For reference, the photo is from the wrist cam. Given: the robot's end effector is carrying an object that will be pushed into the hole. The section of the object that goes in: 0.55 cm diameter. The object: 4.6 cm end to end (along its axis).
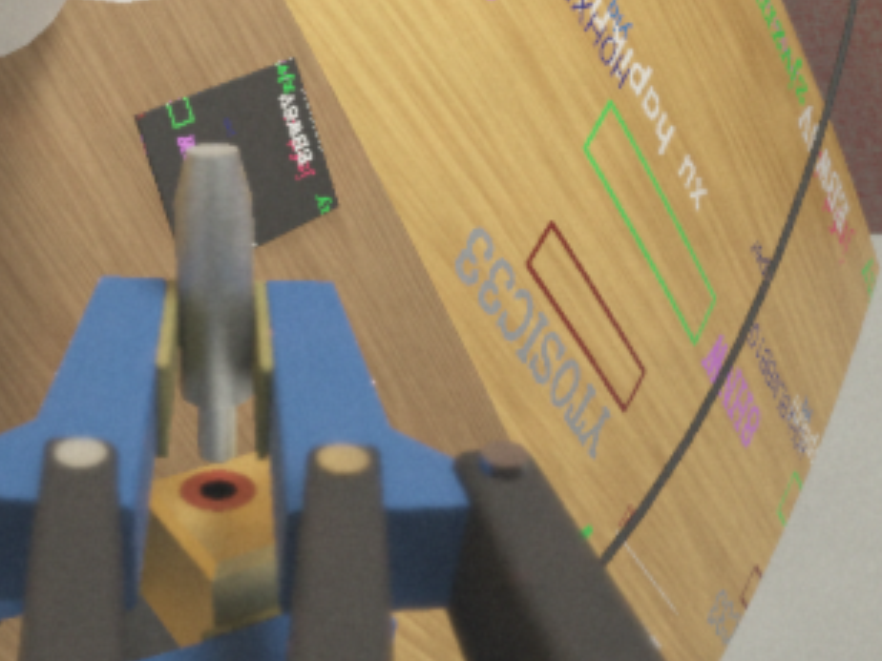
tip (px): (217, 457)
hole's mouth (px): (218, 490)
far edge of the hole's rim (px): (218, 479)
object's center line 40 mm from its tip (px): (212, 192)
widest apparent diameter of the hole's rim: 39 px
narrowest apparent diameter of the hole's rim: 21 px
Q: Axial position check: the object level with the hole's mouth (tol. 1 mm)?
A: no
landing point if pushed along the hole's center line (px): (218, 494)
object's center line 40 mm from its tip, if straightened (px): (212, 192)
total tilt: 0.0°
